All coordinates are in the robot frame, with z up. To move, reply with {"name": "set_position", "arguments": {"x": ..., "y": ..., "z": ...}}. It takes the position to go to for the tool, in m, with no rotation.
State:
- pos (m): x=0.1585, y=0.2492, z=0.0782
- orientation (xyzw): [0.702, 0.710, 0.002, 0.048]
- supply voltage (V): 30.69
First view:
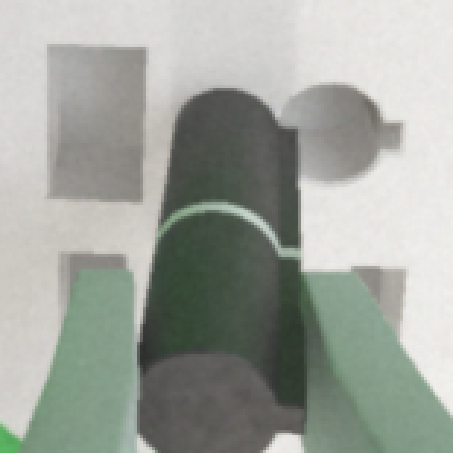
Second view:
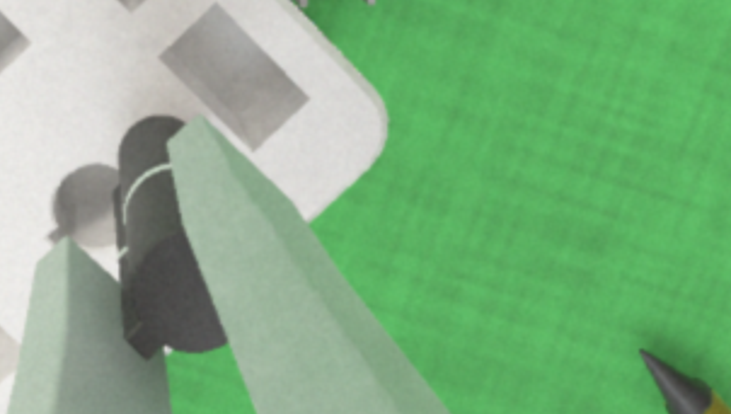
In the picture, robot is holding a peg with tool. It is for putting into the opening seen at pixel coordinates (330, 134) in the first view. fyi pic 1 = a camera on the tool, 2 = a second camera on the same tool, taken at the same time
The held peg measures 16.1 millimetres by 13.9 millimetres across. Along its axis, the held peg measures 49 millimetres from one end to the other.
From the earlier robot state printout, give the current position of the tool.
x=0.1585, y=0.2492, z=0.0782
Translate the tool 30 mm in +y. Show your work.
Now at x=0.1585, y=0.2492, z=0.0782
Move by x=0.0000, y=0.0300, z=0.0000
x: 0.1585 + 0.0000 = 0.1585
y: 0.2492 + 0.0300 = 0.2792
z: 0.0782 + 0.0000 = 0.0782
So: {"name": "set_position", "arguments": {"x": 0.1585, "y": 0.2792, "z": 0.0782}}
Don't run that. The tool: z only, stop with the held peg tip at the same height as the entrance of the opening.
{"name": "set_position", "arguments": {"x": 0.1585, "y": 0.2492, "z": 0.0764}}
